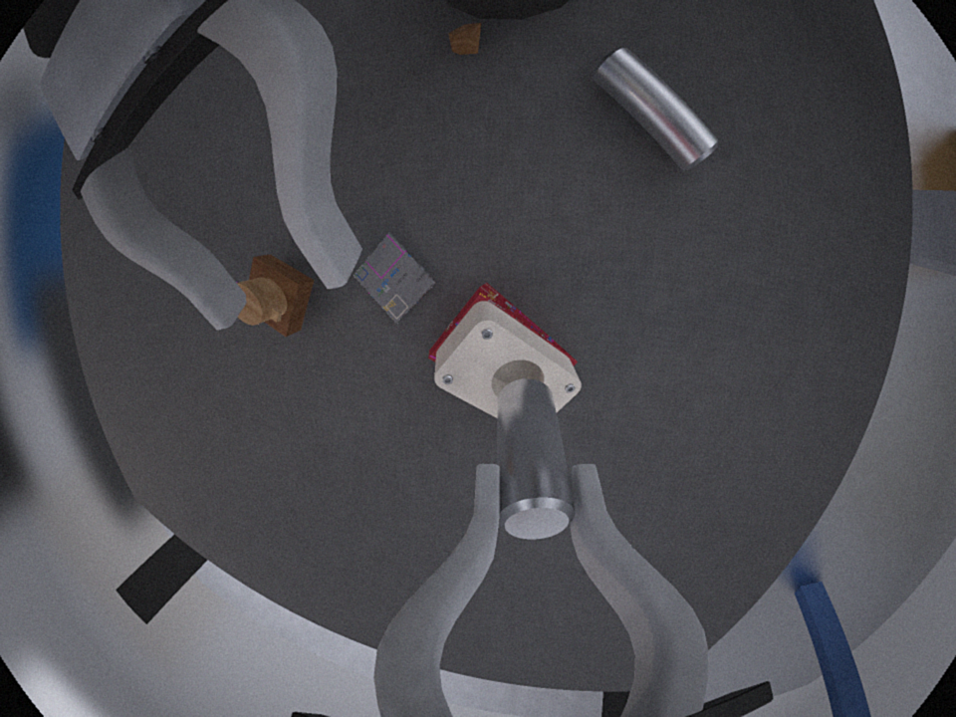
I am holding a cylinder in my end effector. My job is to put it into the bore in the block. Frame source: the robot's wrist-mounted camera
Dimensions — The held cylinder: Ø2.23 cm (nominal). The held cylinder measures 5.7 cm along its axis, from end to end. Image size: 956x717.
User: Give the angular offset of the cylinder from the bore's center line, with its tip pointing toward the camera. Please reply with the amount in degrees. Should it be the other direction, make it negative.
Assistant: -2
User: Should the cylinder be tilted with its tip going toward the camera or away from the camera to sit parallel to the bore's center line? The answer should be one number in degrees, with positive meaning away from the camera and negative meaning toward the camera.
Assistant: -2
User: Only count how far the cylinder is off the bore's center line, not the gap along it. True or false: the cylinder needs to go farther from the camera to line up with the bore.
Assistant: False
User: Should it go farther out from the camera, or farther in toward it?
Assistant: Farther in toward the camera, 2 mm.
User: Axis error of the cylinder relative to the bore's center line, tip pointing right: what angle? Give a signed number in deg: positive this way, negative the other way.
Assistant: 5
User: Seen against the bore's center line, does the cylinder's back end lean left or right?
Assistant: Left
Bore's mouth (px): [518, 382]
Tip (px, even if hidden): [525, 398]
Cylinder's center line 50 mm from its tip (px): [535, 503]
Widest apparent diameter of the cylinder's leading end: 45 px
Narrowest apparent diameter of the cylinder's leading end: 35 px
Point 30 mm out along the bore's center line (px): [530, 433]
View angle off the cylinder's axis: 40°
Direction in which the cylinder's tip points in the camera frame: [0.04, -0.54, 0.84]
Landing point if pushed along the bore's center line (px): [521, 384]
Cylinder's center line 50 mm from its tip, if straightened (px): [550, 502]
